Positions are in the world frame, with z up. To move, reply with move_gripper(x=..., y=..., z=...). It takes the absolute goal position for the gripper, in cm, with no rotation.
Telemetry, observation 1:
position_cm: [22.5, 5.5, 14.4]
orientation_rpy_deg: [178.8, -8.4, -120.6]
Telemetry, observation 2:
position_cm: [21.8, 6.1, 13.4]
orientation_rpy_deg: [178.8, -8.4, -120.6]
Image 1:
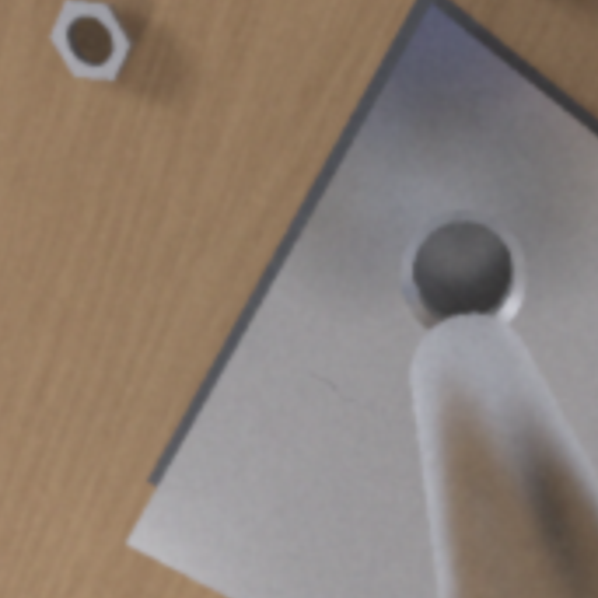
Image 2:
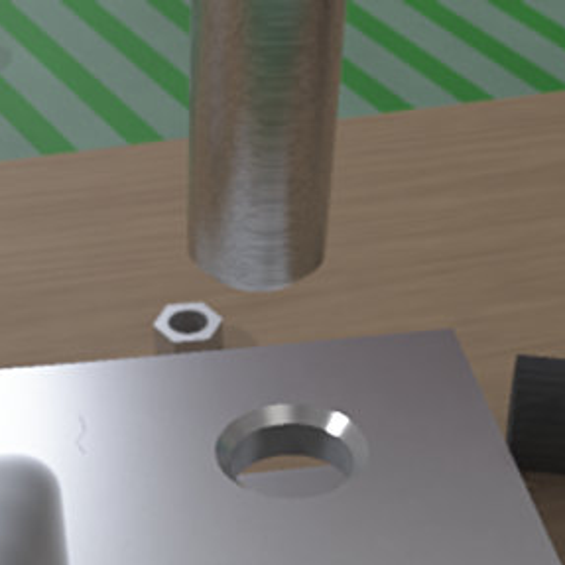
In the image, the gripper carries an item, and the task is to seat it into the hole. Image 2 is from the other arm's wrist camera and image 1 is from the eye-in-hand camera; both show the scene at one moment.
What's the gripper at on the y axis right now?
6.1 cm
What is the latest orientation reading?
[178.8, -8.4, -120.6]
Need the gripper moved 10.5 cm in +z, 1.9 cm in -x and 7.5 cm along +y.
move_gripper(x=19.9, y=13.6, z=23.9)
